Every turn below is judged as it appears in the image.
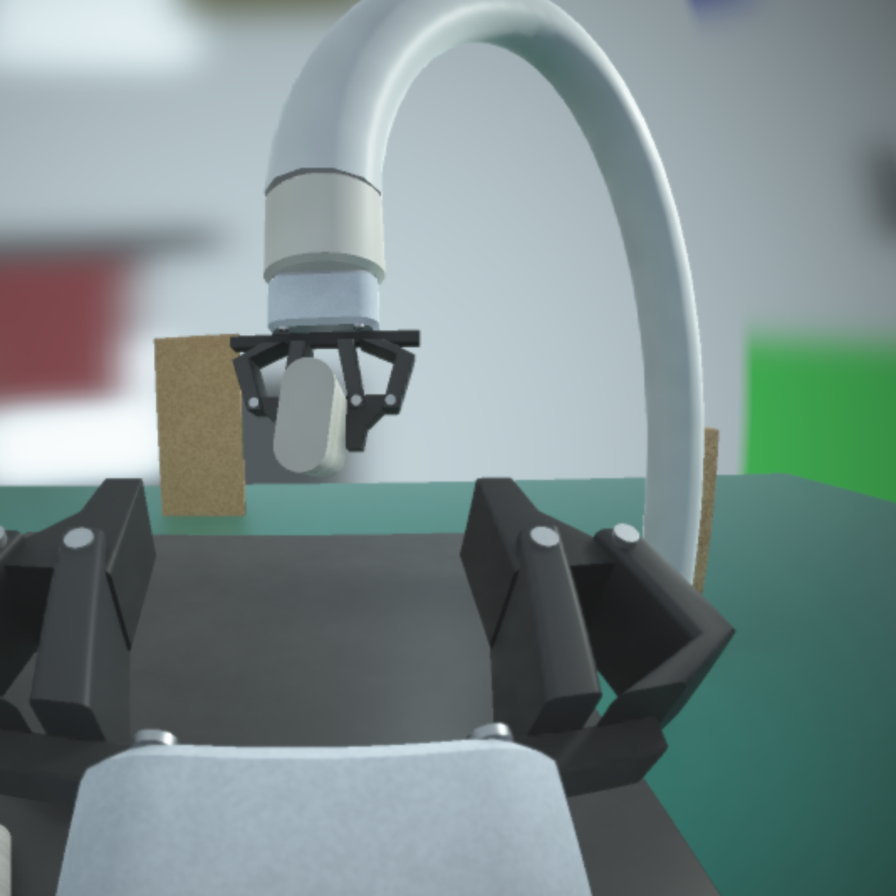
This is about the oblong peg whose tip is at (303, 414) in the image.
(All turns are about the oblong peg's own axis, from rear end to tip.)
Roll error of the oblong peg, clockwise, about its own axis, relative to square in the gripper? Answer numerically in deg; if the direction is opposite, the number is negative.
7
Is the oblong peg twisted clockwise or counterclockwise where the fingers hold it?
Clockwise
